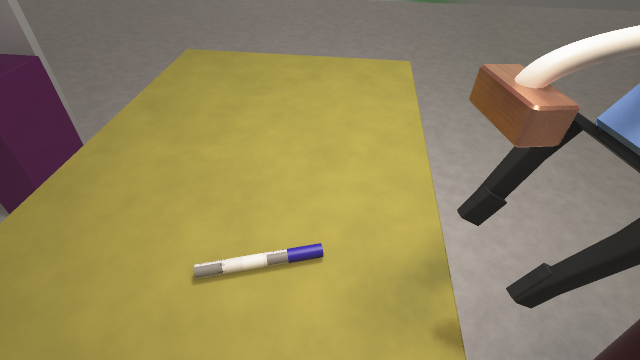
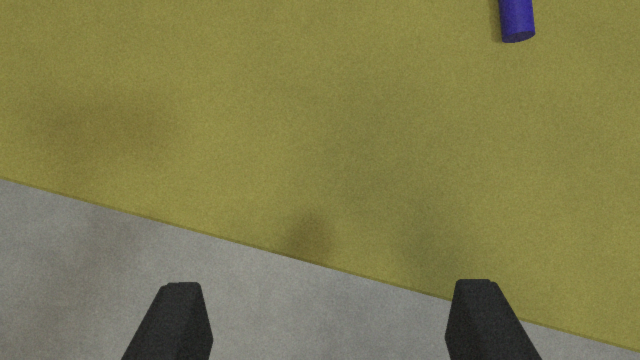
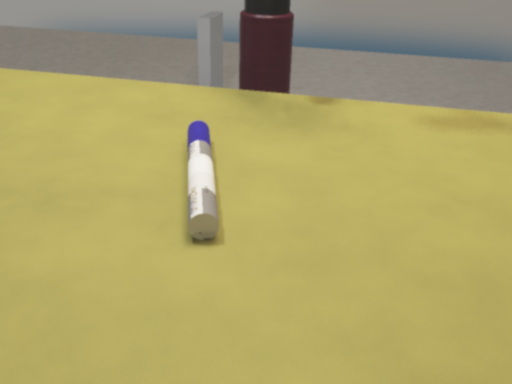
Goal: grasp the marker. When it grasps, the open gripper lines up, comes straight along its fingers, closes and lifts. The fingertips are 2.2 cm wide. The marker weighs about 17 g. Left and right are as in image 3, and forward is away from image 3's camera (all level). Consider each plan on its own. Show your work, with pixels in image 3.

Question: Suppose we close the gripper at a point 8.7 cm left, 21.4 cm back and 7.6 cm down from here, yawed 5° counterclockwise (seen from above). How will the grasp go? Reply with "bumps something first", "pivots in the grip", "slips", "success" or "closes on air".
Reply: Open fingertips: (138, 146) and (258, 143)
Their height above the table: 3.4 cm
Way in: clear.
Between the pads: nothing. They close 1.4 cm short of it.
Answer: closes on air

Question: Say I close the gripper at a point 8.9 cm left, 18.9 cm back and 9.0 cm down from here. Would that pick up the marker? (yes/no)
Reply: Open fingertips: (145, 150) and (254, 151)
Their height above the table: 2.0 cm
Way in: clear.
The fingers overlap it by 0.3 cm from their tips.
They meet a corner or a slope.
That's too steep for friction to hold.
Answer: no
